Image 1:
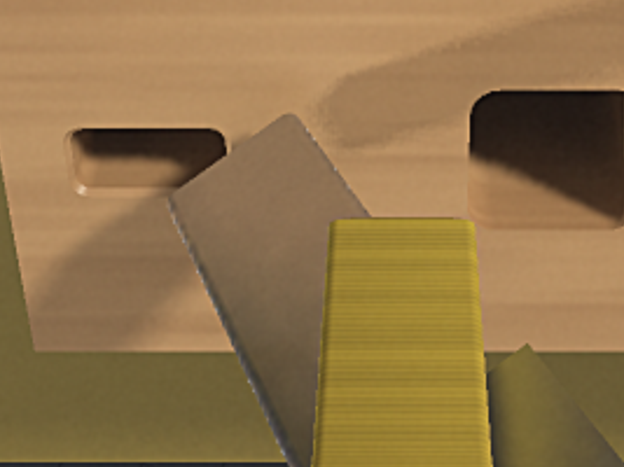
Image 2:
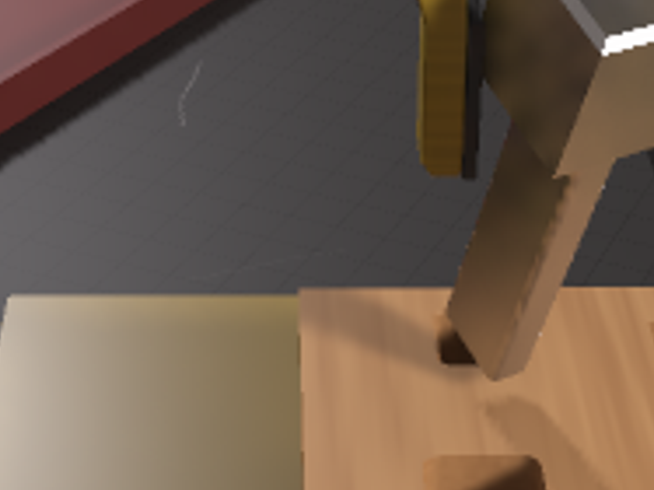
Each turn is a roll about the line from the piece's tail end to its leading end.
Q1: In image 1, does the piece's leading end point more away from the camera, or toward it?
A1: Away

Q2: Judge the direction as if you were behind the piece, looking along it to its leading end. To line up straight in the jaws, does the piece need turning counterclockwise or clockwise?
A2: Clockwise
